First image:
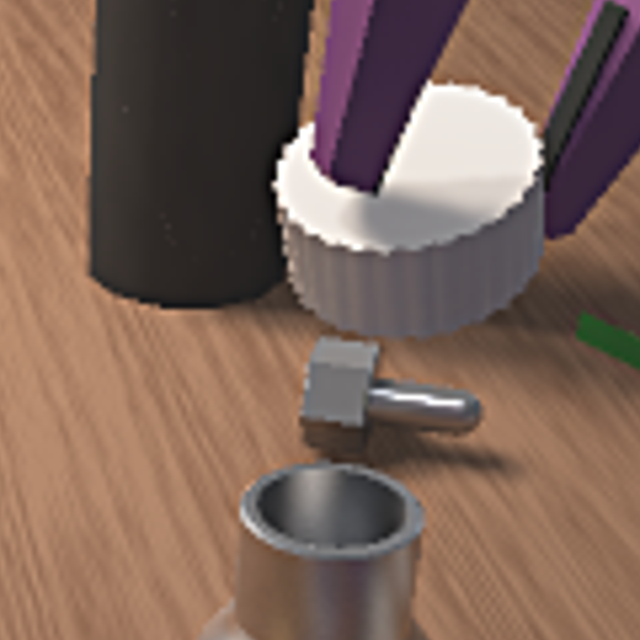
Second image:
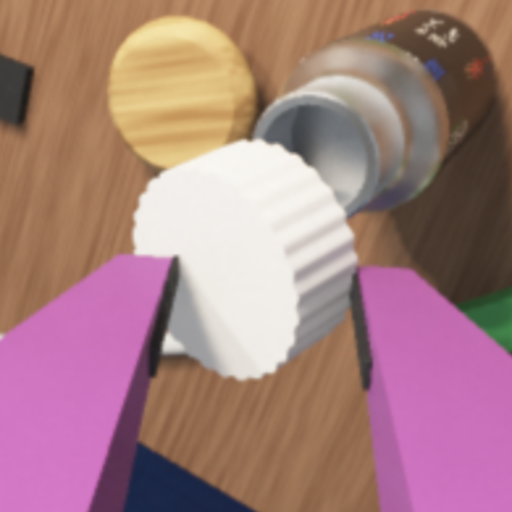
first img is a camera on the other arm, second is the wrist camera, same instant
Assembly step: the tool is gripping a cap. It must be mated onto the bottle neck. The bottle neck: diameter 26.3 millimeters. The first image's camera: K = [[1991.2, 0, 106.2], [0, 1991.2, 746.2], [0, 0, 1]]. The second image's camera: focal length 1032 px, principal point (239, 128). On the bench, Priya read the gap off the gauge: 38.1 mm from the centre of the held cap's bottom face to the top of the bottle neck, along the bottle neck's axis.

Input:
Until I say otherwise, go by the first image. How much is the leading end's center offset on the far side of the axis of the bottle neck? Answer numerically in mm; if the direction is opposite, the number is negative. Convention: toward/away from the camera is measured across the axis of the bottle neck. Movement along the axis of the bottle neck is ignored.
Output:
2
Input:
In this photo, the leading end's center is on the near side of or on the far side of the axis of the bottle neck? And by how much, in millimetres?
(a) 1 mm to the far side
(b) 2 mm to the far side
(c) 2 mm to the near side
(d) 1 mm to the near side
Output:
b
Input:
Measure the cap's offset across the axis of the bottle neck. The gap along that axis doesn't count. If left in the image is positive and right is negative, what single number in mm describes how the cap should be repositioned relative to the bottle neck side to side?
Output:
+7 mm
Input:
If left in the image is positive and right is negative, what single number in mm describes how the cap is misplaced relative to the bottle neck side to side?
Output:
-7 mm
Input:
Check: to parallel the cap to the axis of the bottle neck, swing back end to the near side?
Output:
no
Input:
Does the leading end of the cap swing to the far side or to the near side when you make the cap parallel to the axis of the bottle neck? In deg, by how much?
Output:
16° to the near side
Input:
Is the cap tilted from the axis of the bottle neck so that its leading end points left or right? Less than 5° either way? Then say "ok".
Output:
right
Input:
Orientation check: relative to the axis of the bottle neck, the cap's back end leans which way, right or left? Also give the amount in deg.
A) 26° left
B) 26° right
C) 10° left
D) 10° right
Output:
C
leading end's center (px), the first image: (415, 252)
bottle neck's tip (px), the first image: (332, 507)
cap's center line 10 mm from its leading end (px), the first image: (409, 190)
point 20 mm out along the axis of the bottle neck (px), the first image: (345, 379)
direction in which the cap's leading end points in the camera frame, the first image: [0.20, 0.60, 0.78]
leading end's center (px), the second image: (271, 242)
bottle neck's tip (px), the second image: (312, 159)
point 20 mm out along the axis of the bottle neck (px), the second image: (273, 187)
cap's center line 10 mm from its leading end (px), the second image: (228, 265)
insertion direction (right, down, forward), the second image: [0.40, -0.21, 0.89]
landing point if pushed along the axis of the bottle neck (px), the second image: (347, 179)
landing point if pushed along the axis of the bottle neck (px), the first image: (385, 505)
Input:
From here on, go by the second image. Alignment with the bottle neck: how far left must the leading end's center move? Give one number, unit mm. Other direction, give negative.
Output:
7
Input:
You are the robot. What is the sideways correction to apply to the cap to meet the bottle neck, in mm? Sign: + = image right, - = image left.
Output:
-7 mm
